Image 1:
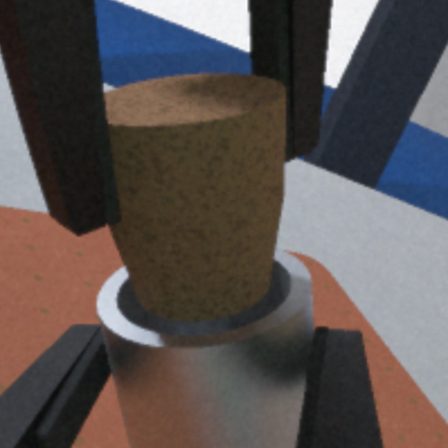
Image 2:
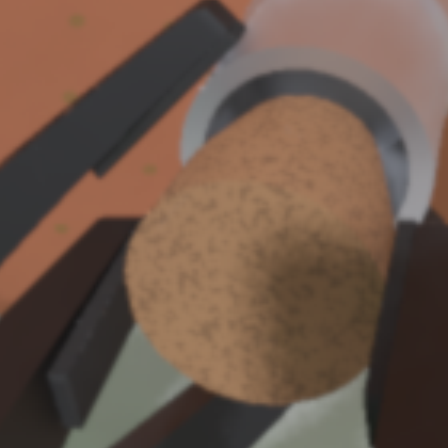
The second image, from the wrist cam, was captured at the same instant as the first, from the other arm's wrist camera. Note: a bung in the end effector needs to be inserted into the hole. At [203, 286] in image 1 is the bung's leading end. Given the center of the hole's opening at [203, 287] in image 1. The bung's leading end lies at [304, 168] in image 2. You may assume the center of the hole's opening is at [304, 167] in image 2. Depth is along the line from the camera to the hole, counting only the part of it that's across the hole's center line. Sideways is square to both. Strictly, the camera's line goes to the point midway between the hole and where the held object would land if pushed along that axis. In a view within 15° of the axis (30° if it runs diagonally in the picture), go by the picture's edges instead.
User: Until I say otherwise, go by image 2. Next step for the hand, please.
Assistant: It's lined up and straight, so push it straight in.
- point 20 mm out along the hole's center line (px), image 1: [189, 164]
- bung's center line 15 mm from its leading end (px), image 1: [193, 195]
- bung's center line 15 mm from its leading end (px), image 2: [281, 227]
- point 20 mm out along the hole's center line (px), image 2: [272, 249]
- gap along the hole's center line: 0 mm
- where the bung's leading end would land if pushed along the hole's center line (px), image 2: [304, 167]
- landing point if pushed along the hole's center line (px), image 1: [203, 287]
